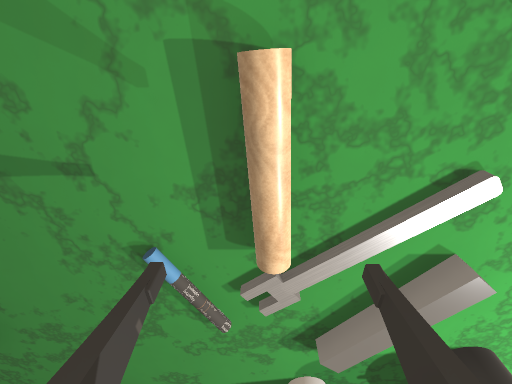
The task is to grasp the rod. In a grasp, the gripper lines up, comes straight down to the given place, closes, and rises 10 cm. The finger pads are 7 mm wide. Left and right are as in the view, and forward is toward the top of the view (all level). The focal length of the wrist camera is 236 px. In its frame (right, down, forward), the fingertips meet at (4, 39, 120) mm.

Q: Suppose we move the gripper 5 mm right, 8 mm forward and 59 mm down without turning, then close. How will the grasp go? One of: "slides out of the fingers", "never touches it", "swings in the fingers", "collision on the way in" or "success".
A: never touches it
